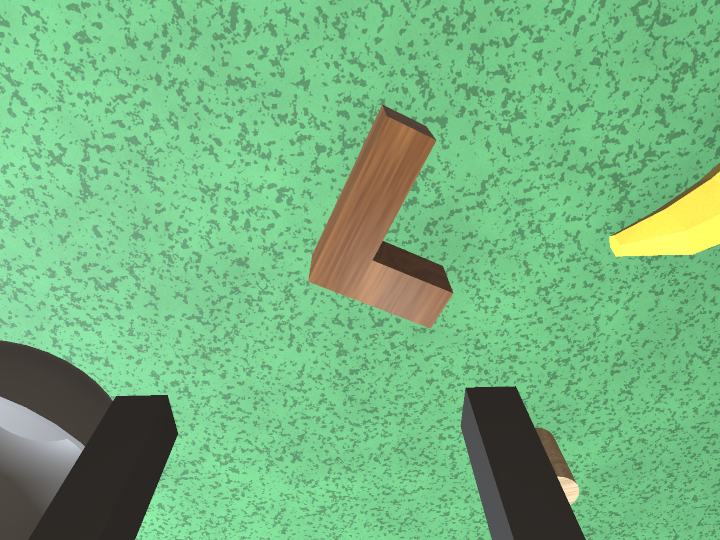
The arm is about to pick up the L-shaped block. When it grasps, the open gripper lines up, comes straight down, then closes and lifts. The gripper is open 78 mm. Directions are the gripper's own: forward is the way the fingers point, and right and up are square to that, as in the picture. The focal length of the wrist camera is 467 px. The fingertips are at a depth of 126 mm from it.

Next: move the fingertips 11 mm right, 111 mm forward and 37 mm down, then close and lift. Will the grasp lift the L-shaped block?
No.

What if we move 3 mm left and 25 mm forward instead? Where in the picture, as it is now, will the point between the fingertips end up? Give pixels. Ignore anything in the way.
(314, 352)

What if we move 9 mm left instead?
(287, 411)

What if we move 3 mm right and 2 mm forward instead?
(328, 404)

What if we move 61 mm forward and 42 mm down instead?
(331, 376)
